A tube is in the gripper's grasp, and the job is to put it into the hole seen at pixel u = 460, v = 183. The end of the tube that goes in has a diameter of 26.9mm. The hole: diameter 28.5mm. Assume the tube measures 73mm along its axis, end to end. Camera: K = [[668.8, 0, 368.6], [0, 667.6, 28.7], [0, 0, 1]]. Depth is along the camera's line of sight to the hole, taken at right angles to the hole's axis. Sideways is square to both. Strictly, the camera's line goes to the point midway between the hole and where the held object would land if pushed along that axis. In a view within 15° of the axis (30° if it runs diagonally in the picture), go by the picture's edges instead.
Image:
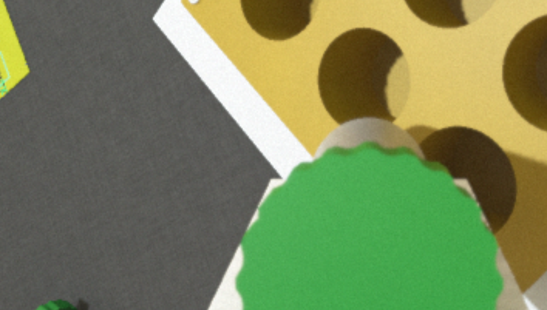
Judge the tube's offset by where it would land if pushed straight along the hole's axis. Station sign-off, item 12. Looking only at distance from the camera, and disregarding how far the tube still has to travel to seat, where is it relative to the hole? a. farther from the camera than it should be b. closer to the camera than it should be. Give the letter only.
a
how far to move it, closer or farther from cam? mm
closer, 12.3 mm
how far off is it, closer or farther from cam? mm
farther, 12.3 mm
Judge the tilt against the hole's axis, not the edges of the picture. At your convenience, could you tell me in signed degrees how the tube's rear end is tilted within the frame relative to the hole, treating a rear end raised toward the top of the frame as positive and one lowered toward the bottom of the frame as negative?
-12°
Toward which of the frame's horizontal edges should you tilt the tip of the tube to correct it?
Toward the bottom edge
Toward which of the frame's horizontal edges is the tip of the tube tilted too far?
Toward the top edge
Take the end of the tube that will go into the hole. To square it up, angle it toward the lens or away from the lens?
Toward the lens
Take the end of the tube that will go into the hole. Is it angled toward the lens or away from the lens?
Away from the lens
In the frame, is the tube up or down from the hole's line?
It's up from the line in the frame.
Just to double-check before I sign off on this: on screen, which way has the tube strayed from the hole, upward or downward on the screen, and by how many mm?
Upward, 9.9 mm
